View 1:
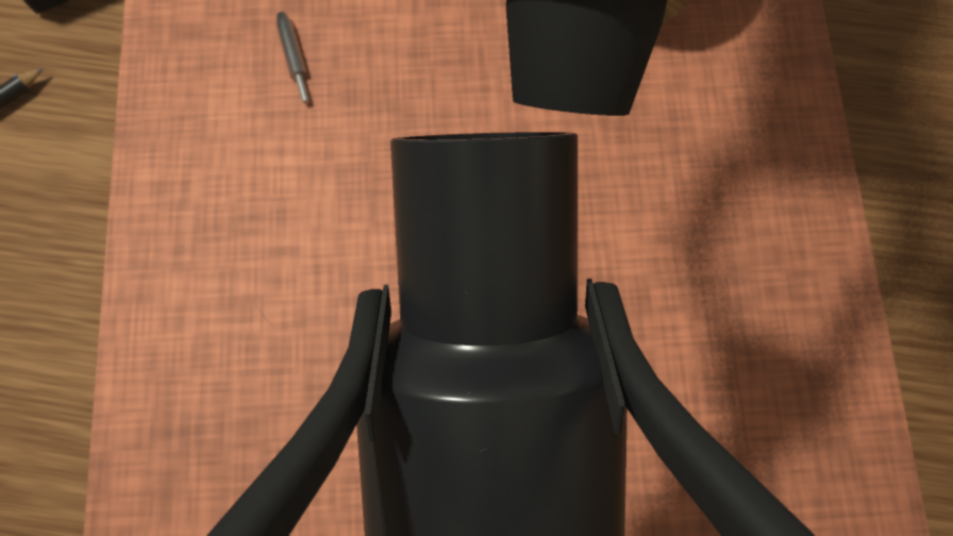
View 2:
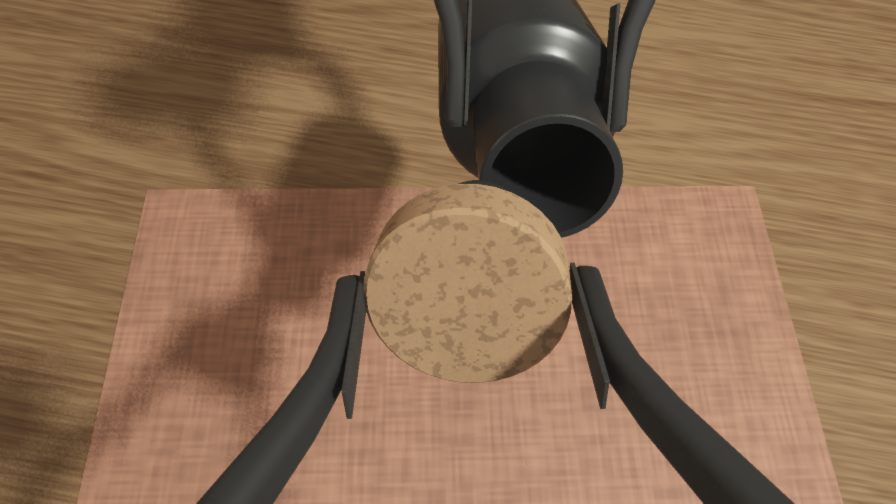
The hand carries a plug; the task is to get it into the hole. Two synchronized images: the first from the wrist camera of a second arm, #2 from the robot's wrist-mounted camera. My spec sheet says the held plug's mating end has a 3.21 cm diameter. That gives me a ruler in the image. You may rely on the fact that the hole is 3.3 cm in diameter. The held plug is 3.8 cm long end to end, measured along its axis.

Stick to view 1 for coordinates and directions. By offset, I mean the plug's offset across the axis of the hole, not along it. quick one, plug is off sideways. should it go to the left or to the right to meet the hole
to the left
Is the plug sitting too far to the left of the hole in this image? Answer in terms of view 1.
No
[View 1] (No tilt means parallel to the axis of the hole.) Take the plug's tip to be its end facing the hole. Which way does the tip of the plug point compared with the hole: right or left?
Left
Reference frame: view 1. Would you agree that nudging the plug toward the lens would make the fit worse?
No
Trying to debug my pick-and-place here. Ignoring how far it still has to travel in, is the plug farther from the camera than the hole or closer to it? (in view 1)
Farther
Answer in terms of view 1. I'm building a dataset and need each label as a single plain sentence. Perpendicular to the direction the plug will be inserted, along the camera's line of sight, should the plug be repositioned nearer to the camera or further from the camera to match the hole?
It should be repositioned nearer to the camera.
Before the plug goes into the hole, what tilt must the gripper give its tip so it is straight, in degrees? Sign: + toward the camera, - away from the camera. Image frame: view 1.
+5°
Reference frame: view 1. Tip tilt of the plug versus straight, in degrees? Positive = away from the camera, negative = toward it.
+5°
